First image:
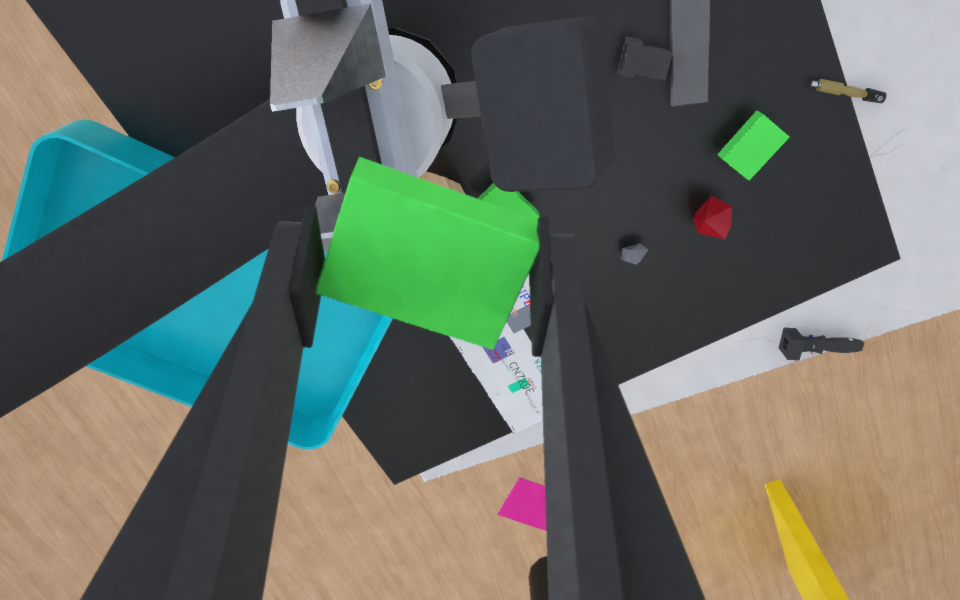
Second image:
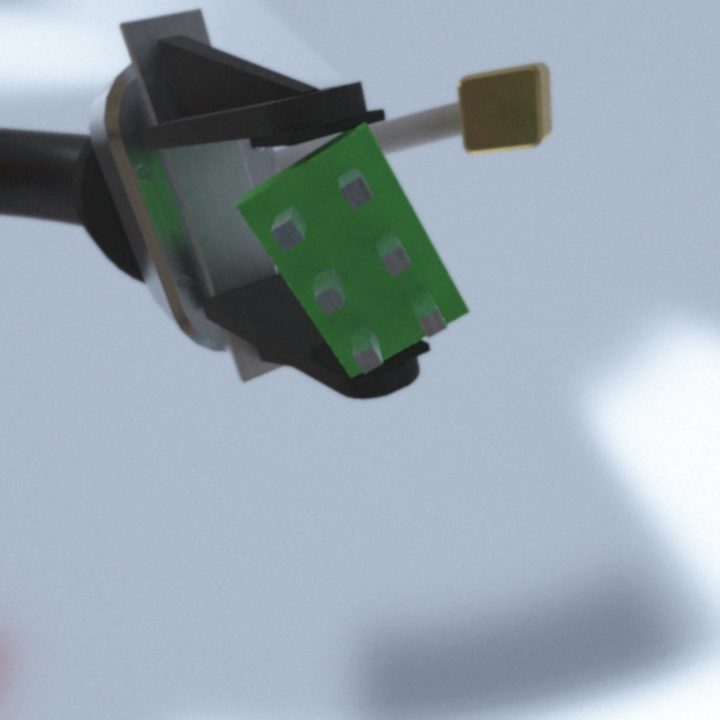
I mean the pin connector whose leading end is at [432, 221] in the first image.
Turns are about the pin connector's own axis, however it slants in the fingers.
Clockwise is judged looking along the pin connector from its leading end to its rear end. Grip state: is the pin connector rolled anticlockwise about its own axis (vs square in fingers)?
Yes
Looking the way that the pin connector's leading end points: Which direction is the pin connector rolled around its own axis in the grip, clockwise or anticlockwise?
Clockwise
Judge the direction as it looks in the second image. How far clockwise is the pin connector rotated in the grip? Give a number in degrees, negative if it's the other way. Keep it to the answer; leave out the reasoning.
-18
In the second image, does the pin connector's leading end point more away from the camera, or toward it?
Toward
